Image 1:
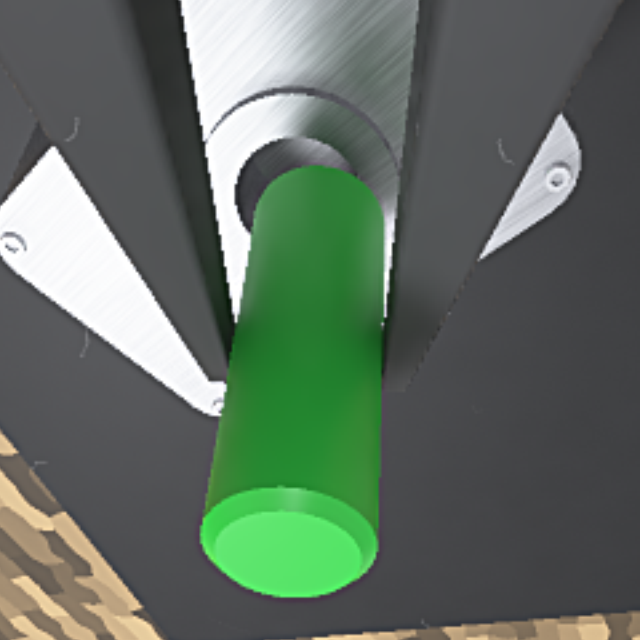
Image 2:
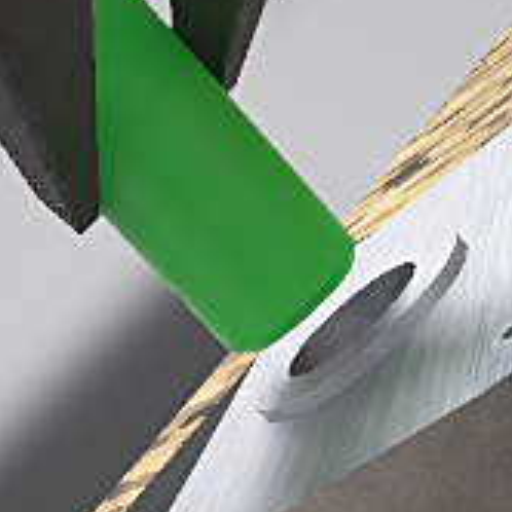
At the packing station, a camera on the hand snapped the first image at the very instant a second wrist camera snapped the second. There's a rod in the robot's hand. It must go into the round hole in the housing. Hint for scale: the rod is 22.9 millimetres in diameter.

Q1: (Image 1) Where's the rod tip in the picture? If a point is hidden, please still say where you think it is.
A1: [320, 223]
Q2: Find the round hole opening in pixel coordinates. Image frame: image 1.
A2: [299, 202]
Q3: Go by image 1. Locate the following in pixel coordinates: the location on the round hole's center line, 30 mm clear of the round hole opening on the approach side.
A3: [286, 312]
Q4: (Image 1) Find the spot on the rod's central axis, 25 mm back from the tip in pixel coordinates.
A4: [311, 317]
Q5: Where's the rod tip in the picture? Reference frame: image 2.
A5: [300, 306]
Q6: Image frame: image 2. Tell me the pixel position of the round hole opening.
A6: [349, 319]
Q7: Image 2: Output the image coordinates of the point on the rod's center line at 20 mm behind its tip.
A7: [203, 198]
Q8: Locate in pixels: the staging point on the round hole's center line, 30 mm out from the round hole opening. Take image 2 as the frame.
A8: [204, 158]
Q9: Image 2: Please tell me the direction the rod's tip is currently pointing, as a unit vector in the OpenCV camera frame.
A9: [0.68, 0.71, 0.17]
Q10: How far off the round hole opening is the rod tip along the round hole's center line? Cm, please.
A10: 0.64 cm
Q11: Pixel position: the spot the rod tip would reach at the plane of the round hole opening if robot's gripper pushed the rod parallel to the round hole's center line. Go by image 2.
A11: [331, 339]
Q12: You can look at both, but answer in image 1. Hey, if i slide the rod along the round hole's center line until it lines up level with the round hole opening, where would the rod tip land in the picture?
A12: [322, 202]
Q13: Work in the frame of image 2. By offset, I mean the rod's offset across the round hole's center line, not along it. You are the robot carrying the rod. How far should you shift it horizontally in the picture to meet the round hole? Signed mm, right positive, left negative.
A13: +3.8 mm
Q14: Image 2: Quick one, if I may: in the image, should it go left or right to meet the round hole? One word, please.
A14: right
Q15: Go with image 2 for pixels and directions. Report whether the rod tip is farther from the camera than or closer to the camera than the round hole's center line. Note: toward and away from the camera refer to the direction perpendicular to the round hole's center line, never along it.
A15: closer
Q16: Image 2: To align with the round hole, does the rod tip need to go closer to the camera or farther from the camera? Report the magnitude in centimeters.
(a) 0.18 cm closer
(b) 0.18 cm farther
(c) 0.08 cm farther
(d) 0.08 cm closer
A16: b
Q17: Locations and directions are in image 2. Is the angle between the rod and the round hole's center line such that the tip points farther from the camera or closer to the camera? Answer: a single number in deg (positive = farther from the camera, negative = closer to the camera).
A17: 0
